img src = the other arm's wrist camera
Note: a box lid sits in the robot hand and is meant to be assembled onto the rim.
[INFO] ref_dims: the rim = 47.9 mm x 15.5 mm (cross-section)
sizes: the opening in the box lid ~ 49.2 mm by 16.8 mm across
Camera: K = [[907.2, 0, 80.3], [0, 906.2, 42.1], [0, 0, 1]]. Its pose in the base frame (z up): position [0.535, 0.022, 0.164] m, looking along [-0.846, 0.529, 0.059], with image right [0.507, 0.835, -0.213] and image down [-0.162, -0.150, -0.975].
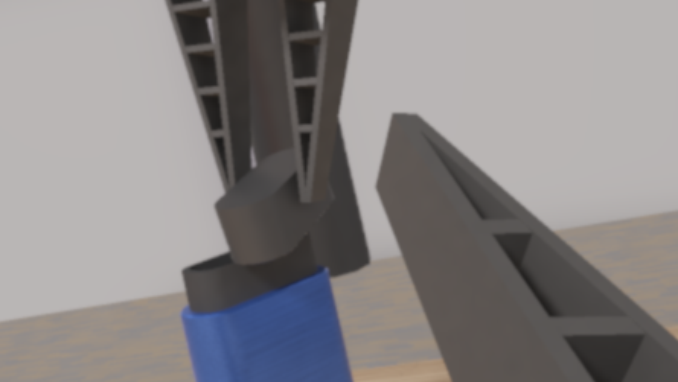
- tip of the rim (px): [247, 251]
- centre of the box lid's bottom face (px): [285, 227]
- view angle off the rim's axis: 79°
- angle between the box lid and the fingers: 20°
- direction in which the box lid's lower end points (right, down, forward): [0.33, 0.94, 0.05]
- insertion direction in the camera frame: [0.21, 0.98, -0.06]
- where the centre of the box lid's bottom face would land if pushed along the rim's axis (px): [289, 246]

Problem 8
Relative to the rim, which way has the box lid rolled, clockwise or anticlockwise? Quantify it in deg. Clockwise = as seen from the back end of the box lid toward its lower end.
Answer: 22° anticlockwise

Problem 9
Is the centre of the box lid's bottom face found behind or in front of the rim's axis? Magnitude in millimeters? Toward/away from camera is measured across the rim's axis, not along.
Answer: Can't tell exactly from this view: somewhere between 9 mm in front and 2 mm behind. I'd look again from closer, or from another side.

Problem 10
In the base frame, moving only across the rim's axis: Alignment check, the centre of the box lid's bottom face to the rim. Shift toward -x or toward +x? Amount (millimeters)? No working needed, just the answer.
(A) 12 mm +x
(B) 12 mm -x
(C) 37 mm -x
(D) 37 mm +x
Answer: B

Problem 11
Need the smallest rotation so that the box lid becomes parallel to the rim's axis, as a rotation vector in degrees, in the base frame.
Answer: [-10, -2, 0]

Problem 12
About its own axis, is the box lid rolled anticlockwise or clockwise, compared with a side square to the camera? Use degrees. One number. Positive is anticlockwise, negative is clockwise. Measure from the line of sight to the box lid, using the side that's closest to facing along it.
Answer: -28

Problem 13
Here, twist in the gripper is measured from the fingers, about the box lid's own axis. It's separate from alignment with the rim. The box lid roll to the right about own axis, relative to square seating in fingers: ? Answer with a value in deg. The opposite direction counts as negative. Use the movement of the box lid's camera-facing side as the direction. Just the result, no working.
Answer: 0

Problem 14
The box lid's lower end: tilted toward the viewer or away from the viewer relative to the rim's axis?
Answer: away

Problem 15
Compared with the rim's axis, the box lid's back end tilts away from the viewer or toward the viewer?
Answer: toward

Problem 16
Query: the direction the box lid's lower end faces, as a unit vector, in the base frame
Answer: [-0.03, 0.17, -0.99]

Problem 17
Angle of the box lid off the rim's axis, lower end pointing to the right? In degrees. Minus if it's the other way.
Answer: 6

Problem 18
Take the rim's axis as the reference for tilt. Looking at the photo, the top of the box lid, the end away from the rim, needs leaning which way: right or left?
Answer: right
